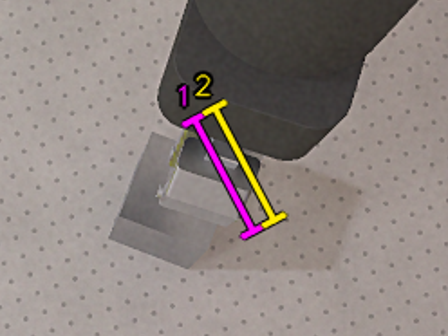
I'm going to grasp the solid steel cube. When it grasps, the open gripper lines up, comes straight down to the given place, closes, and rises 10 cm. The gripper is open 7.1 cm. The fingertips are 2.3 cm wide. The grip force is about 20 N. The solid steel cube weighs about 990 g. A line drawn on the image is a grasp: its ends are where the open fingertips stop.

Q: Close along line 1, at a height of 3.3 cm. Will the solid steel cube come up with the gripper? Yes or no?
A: No
